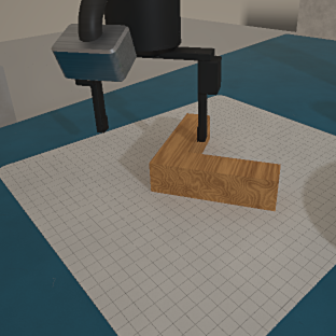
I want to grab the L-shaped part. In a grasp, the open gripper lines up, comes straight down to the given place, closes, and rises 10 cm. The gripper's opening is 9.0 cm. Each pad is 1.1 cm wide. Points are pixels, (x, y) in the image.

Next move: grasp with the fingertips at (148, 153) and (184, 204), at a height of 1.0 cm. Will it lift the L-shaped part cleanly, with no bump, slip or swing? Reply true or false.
false
